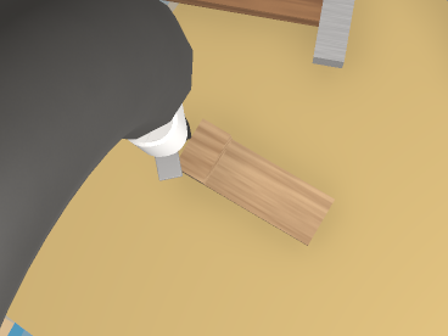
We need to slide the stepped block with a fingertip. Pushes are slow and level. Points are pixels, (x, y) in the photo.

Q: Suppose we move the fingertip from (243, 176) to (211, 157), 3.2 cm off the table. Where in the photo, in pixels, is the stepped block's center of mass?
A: (242, 176)

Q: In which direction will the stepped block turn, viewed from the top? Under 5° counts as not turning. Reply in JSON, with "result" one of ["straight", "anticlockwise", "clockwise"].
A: {"result": "straight"}
